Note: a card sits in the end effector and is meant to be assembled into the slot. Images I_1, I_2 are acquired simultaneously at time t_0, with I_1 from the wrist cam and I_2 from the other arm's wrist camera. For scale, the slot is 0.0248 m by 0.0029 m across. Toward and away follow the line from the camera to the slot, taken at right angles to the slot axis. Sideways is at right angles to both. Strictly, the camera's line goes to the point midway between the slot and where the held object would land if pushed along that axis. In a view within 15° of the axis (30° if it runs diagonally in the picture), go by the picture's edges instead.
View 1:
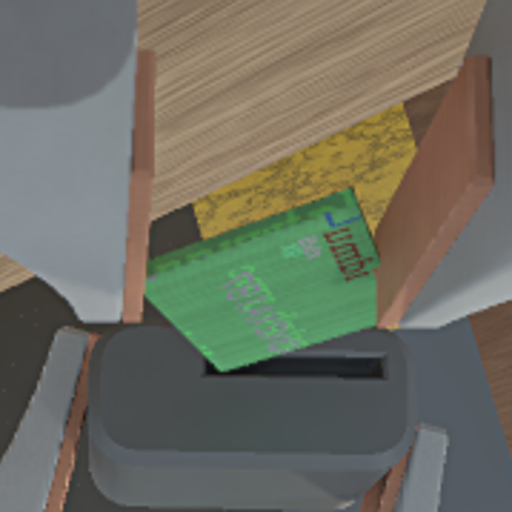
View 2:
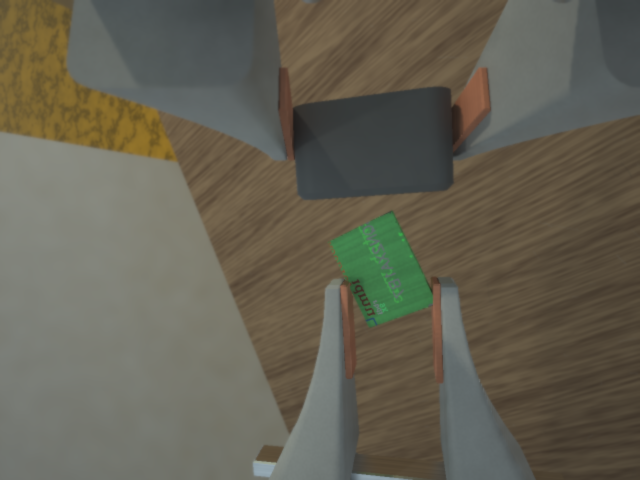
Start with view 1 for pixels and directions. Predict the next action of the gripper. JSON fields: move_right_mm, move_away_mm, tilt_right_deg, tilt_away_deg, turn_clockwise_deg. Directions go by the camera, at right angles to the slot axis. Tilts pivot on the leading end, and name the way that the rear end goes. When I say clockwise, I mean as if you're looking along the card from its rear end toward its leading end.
{"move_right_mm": 0.0, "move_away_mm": 0.0, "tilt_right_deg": 20, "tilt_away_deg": 12, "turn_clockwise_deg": 11}

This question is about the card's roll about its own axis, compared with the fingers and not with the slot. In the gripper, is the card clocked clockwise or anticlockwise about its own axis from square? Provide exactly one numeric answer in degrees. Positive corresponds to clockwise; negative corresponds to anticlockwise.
-10.9

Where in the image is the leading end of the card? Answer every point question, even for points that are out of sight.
(307, 338)

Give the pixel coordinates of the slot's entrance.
(294, 364)

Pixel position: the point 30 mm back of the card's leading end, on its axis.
(243, 244)

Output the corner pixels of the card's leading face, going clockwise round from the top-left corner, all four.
(218, 358), (398, 301), (402, 317), (221, 372)

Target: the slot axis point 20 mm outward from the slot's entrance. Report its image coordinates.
(323, 305)

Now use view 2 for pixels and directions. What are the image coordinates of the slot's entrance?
(357, 196)

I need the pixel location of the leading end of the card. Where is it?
(358, 226)

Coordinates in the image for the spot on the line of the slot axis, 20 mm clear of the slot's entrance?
(360, 257)

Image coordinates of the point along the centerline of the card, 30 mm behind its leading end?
(399, 309)

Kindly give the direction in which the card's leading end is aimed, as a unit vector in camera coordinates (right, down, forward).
[-0.44, -0.90, 0.03]

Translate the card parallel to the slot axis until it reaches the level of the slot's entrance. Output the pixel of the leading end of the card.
(357, 196)

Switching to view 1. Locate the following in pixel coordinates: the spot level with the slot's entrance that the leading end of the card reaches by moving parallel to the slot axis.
(294, 364)
